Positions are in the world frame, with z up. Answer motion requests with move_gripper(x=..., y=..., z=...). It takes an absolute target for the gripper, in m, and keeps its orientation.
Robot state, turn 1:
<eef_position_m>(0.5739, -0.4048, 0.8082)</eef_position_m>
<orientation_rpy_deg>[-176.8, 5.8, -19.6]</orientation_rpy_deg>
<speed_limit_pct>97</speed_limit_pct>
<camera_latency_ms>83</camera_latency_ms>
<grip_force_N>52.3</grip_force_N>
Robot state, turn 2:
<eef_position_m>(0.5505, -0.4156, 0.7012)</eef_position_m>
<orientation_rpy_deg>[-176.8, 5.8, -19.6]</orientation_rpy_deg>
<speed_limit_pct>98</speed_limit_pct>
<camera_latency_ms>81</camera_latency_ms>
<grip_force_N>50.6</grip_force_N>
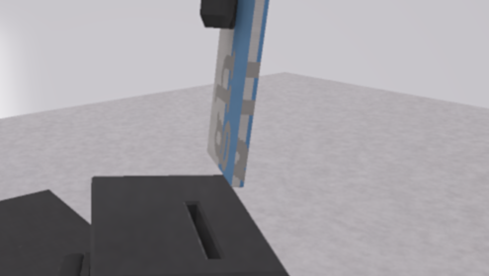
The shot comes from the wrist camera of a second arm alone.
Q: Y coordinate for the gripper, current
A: -0.4156 m
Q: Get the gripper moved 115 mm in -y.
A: move_gripper(x=0.5505, y=-0.5306, z=0.7012)
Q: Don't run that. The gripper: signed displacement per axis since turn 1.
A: (-0.0234, -0.0108, -0.1070)
